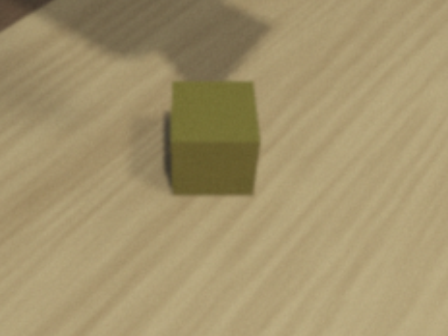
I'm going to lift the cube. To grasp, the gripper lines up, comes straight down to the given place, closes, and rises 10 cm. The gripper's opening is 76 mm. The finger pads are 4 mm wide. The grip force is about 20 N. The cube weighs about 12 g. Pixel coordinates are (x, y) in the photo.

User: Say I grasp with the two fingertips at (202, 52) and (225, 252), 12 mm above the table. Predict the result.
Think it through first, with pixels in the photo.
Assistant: Way in: clear.
The fingers overlap it by 12 mm from their tips.
Width at the pads: 23 mm
Once gripped, the pads press on it head-on.
Weight: about 12 g
Center of mass: (212, 138), 0 mm horizontally from the middle of where it's gripped
The pads can hold that.
Answer: It's held firmly, and lifts cleanly.
